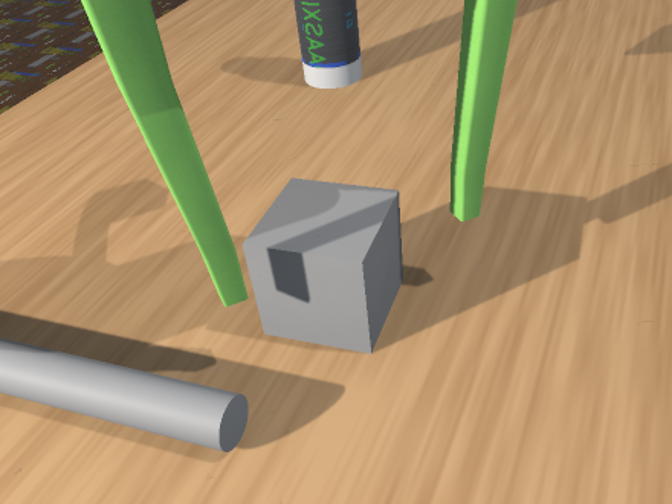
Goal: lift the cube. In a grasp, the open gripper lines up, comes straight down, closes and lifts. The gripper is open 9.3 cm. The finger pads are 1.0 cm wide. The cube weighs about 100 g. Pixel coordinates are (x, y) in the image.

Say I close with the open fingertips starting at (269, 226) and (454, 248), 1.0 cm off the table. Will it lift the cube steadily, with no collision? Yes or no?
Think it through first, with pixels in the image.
Way in: clear.
Between the pads: nothing. They close 0.8 cm to the side of it.
Answer: No
